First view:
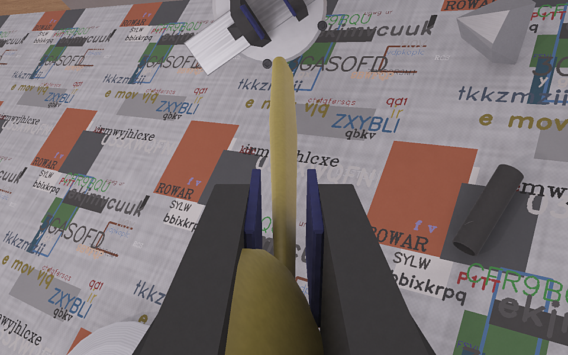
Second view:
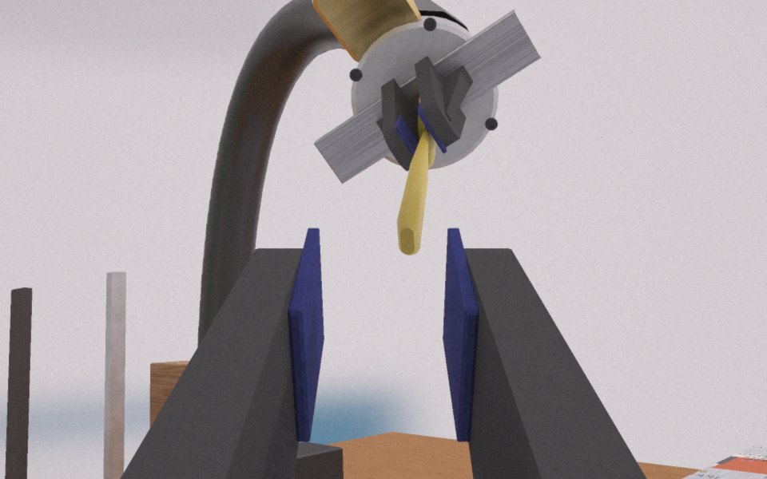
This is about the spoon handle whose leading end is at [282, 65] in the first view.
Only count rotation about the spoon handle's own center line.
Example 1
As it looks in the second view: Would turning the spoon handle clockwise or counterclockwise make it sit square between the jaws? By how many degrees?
counterclockwise, 29 degrees
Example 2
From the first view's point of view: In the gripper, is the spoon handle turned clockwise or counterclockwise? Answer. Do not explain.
counterclockwise
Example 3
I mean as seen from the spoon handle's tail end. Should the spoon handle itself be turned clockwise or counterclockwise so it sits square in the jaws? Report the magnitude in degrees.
clockwise, 29 degrees
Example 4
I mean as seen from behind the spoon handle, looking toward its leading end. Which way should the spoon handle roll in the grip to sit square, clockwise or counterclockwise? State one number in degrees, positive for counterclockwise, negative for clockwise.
-29
